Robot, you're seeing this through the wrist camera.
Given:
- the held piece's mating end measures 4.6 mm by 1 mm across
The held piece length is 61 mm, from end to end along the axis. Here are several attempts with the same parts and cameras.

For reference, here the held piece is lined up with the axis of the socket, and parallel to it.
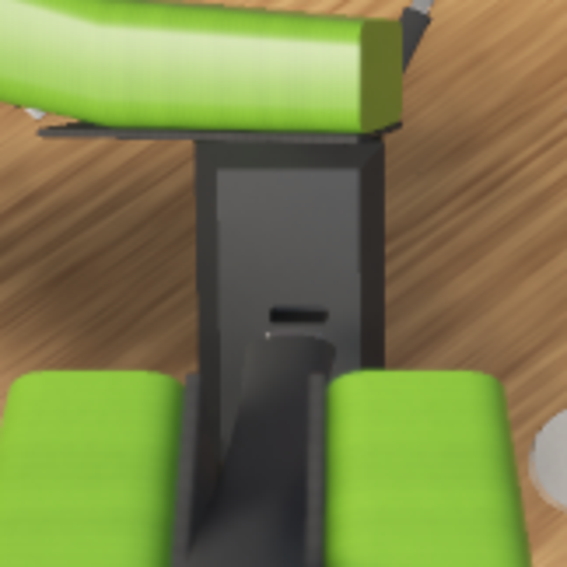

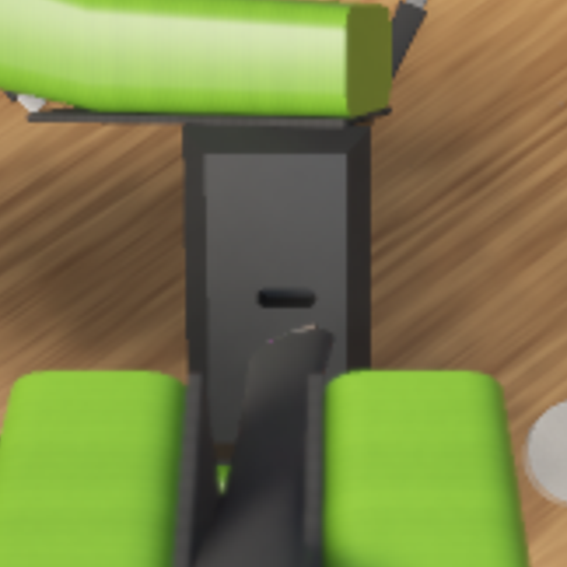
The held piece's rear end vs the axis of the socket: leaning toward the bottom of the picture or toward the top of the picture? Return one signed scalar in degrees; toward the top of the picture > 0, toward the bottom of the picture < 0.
0
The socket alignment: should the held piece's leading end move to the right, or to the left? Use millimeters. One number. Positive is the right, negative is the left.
-1.1
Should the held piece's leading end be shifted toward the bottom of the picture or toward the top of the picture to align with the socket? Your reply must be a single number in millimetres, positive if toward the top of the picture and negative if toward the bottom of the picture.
+1.4
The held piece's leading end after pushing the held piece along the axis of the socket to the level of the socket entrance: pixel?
[298, 313]
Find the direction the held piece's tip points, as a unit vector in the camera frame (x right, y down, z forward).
[0.01, -0.15, 0.99]

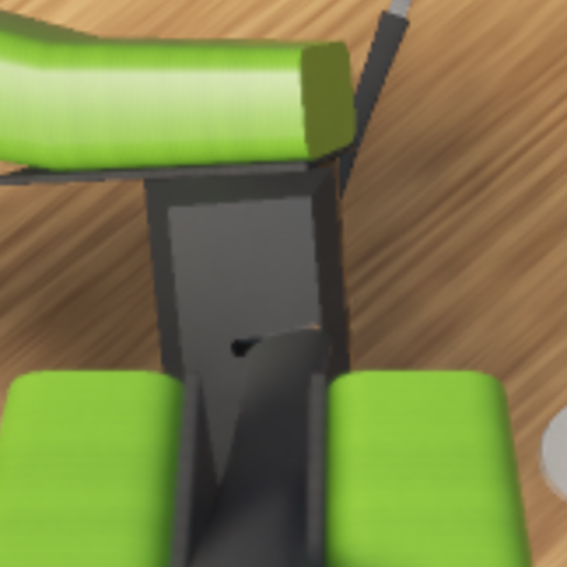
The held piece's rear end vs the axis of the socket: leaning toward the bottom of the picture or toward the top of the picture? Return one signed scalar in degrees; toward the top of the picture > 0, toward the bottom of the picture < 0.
0
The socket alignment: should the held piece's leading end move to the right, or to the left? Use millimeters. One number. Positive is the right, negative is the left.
-3.1
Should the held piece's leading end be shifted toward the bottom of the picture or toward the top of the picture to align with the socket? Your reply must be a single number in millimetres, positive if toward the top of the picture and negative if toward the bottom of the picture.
-2.8
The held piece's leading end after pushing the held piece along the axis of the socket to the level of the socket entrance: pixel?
[296, 315]
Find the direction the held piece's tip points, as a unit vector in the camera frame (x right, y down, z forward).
[0.01, -0.16, 0.99]

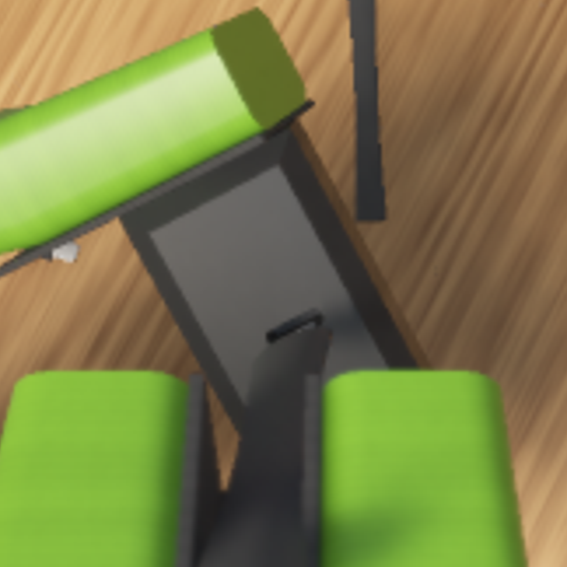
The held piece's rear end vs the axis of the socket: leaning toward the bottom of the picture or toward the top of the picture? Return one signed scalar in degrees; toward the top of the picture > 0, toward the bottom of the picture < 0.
0
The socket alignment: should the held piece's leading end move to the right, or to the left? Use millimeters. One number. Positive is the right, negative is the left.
-0.1
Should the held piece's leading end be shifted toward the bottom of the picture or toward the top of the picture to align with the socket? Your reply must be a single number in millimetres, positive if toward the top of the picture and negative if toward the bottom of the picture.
0.0
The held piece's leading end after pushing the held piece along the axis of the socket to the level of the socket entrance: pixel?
[296, 328]
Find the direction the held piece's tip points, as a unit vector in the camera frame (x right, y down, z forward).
[0.01, -0.15, 0.99]

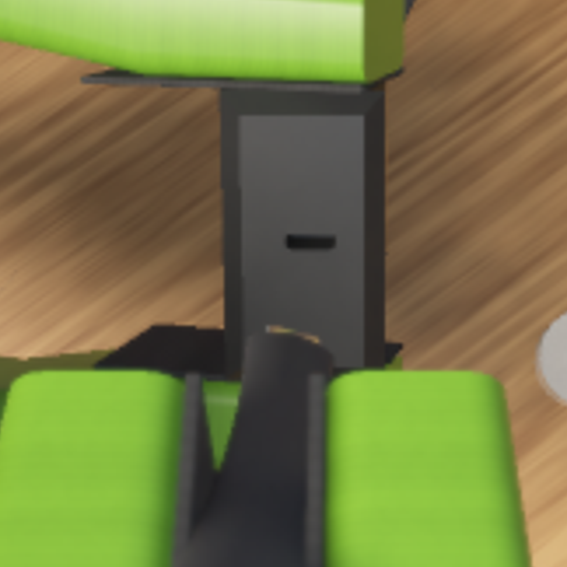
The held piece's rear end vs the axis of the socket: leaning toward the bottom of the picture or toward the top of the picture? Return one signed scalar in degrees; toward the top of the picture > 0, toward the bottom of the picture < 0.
+4
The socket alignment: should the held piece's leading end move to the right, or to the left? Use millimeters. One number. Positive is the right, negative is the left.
-0.1
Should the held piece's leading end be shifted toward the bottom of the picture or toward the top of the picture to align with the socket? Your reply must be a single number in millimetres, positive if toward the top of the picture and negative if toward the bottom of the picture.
+1.1
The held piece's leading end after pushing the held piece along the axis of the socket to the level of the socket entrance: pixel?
[311, 252]
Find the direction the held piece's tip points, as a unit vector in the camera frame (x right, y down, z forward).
[0.01, -0.15, 0.99]

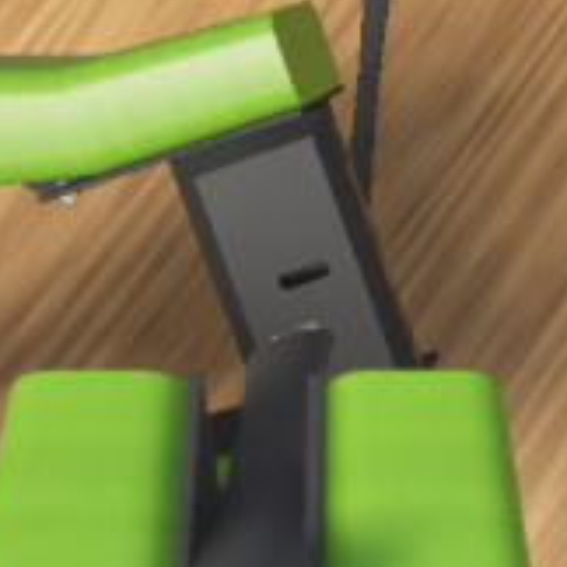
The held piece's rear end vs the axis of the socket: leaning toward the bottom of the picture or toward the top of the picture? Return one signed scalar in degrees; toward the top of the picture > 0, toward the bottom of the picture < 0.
0
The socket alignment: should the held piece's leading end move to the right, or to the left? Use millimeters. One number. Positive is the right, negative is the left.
-0.1
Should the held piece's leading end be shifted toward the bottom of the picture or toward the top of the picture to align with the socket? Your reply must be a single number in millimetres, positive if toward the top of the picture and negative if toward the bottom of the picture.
0.0
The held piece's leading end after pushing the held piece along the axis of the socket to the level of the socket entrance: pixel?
[305, 275]
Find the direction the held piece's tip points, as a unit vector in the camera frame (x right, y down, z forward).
[0.01, -0.16, 0.99]

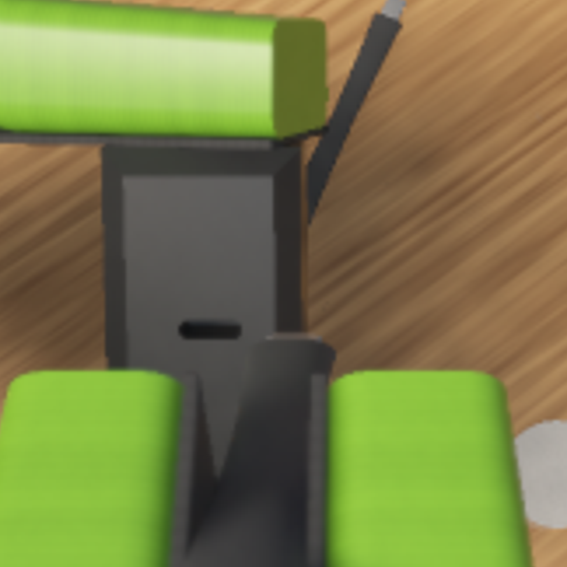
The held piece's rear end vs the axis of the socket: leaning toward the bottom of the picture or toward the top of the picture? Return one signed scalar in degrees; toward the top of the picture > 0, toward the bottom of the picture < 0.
0
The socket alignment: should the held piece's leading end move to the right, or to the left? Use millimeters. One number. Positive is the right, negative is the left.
-7.1
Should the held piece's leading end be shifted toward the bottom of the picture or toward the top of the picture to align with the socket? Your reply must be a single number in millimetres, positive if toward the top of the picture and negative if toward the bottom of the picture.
+0.5
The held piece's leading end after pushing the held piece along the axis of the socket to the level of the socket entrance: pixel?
[295, 336]
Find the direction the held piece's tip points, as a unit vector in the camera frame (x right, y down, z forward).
[0.01, -0.15, 0.99]

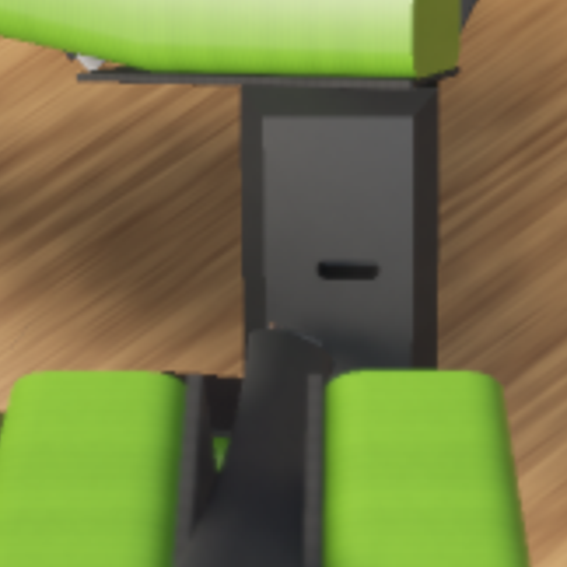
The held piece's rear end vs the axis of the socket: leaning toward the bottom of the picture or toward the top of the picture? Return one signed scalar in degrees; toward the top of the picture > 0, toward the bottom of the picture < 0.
+2
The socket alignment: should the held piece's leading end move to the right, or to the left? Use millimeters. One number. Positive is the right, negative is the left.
+4.3
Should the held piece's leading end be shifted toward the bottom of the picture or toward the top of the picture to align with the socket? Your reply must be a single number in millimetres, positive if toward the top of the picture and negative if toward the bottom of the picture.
+5.1
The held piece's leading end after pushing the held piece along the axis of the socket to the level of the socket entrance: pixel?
[297, 328]
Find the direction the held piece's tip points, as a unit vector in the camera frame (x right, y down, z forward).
[0.01, -0.15, 0.99]
